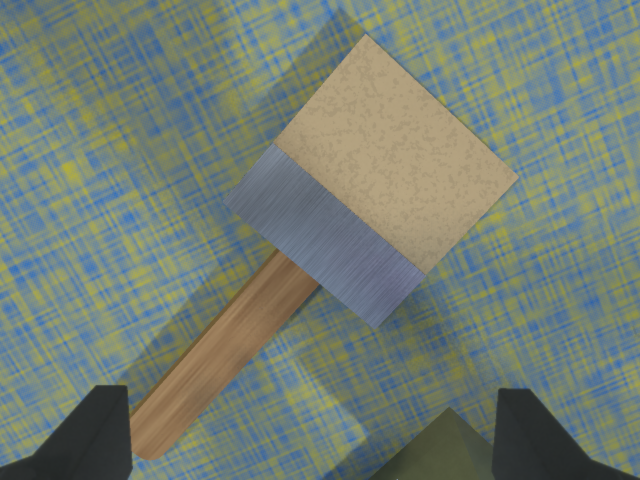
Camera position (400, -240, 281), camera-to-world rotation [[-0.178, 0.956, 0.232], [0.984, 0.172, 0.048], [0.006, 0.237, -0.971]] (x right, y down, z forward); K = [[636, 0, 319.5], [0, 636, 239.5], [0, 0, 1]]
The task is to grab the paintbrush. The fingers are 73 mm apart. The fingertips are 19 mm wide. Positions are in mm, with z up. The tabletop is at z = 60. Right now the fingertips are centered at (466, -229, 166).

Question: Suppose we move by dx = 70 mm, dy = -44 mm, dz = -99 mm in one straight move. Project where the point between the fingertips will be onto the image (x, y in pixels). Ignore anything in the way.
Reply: (167, 436)

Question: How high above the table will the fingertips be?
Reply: 7 mm

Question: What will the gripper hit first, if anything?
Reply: Nothing
